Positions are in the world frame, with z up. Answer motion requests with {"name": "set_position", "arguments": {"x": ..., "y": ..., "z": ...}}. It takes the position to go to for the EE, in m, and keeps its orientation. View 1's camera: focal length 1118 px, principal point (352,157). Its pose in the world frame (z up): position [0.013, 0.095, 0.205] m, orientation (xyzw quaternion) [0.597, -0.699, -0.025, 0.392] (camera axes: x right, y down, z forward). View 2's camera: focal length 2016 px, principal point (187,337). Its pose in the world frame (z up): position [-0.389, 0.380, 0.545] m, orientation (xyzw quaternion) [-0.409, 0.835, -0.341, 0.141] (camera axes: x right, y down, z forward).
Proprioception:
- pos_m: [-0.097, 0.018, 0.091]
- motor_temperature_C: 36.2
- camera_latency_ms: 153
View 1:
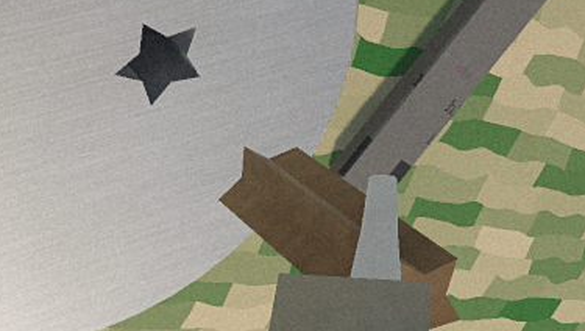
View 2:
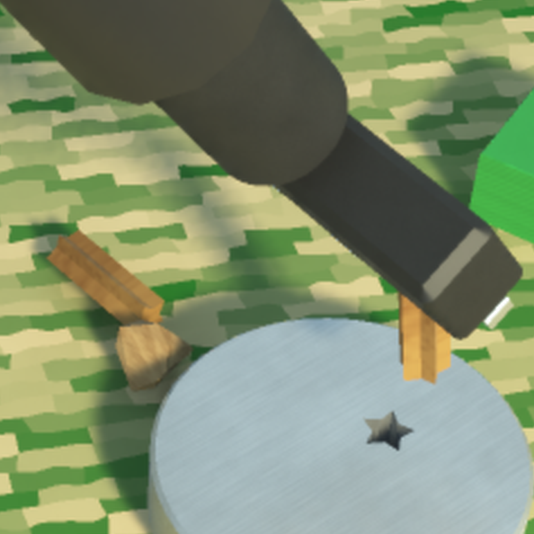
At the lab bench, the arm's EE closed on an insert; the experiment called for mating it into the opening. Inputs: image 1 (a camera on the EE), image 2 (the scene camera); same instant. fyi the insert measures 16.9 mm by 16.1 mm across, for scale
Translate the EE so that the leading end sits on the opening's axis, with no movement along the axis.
{"name": "set_position", "arguments": {"x": -0.089, "y": 0.021, "z": 0.091}}
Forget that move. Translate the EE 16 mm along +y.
{"name": "set_position", "arguments": {"x": -0.097, "y": 0.034, "z": 0.091}}
